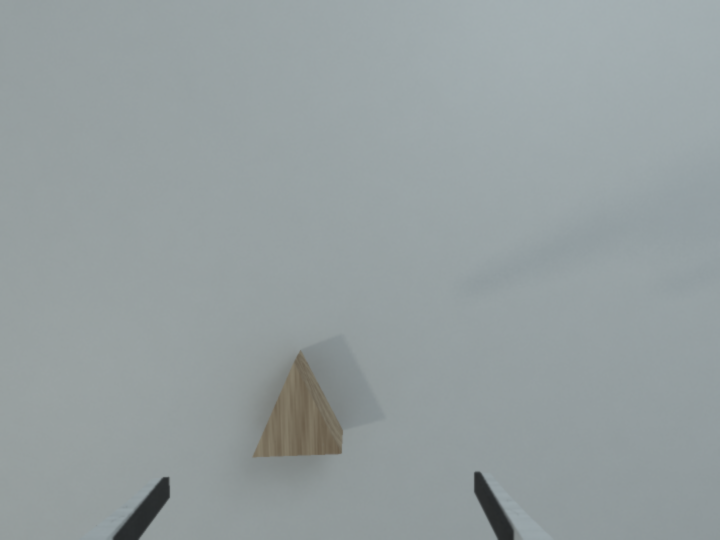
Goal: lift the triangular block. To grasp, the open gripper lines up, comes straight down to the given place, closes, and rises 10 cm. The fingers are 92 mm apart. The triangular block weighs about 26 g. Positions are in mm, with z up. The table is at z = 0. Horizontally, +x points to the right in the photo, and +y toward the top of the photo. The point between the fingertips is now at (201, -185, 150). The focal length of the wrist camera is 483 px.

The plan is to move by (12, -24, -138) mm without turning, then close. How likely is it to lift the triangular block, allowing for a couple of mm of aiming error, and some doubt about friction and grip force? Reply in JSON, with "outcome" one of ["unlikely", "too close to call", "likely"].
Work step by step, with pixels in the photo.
Open fingertips: (279, 412) and (434, 410)
Their height above the table: 12 mm
Way in: a finger hits the triangular block at (269, 431).
Answer: {"outcome": "unlikely"}

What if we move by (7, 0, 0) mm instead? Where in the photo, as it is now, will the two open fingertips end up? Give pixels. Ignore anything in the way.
(193, 486) and (496, 481)

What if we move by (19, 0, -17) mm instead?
(247, 461) and (518, 457)
